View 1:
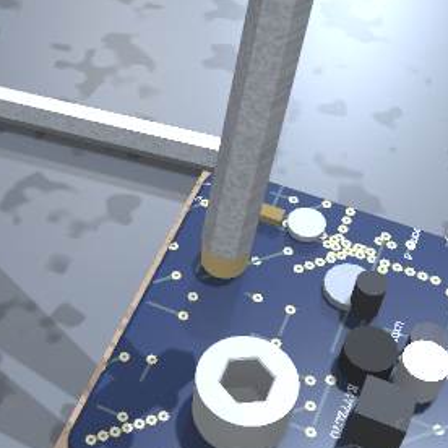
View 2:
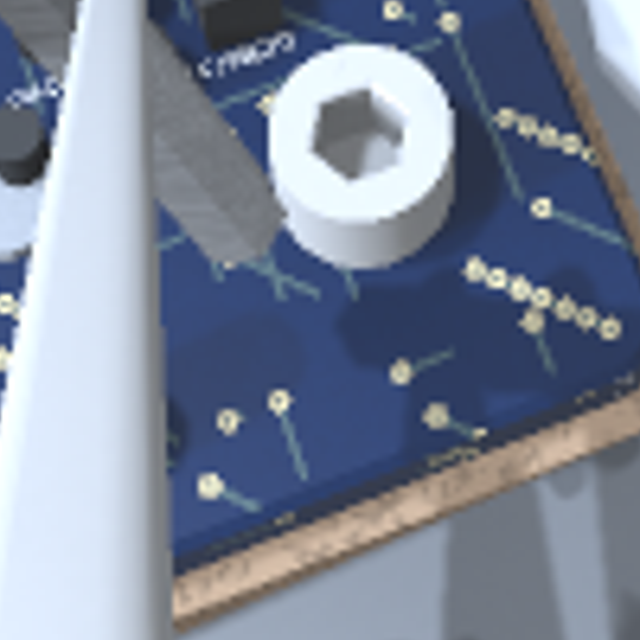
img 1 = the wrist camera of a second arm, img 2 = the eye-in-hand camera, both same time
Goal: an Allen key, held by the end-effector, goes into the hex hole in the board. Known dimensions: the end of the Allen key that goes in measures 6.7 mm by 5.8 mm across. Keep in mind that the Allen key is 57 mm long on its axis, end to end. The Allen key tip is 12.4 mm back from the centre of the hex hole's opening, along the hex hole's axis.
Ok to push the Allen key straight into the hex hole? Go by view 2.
Not yet. Swing the Allen key's back end 11 degrees right, pivoting on its tip. Twist it 21 degrees counterclockwise, as seen from its back end. Shift the Allen key 9.1 mm right and 10.0 mm to the far side. Then push it straight in.
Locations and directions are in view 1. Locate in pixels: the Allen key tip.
(225, 245)
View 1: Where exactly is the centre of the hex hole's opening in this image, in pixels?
(247, 379)
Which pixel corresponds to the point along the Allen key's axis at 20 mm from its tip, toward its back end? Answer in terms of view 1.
(253, 123)
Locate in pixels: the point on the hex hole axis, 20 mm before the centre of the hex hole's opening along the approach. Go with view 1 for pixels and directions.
(263, 296)
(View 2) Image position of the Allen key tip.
(241, 220)
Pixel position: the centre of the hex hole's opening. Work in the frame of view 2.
(359, 131)
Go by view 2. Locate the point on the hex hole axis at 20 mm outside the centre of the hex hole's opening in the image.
(347, 11)
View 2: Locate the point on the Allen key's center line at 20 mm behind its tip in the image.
(156, 115)
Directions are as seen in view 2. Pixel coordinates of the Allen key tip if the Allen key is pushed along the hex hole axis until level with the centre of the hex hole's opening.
(254, 286)
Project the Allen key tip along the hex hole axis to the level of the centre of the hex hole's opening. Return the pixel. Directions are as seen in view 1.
(219, 297)
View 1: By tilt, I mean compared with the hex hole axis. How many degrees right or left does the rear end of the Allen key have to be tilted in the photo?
4° left.
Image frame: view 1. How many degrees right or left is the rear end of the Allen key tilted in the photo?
4° right.
